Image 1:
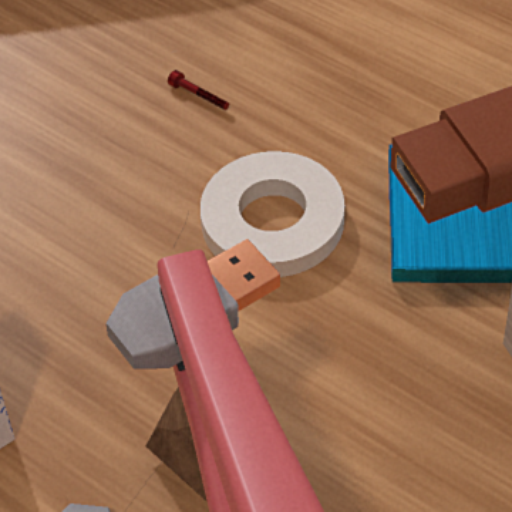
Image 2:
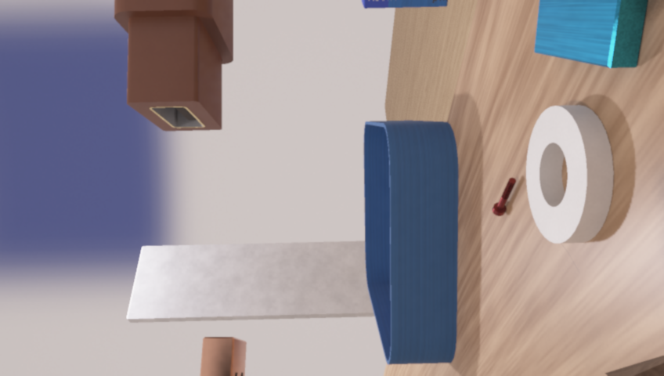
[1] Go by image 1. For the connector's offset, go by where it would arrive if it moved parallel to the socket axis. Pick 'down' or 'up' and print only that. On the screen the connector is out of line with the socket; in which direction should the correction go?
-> up
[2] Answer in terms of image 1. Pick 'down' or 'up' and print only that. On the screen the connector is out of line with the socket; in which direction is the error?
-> down
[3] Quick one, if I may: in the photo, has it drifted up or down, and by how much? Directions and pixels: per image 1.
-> Down, 5.5 mm
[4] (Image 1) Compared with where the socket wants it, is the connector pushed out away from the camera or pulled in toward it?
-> Pushed out
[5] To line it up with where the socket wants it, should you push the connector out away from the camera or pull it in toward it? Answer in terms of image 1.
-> Pull in
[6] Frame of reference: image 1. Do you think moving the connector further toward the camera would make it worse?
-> No
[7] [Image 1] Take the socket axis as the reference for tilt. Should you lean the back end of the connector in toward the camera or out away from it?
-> away
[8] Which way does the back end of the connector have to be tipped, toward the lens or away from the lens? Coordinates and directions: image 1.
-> Away from the lens
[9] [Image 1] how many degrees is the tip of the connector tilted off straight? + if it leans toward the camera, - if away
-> -8°
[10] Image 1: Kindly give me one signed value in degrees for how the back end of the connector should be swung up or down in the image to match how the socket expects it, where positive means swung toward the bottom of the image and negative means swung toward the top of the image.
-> -9°
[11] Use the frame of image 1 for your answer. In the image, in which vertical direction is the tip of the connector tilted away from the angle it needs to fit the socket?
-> Up
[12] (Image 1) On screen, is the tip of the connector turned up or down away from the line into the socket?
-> up
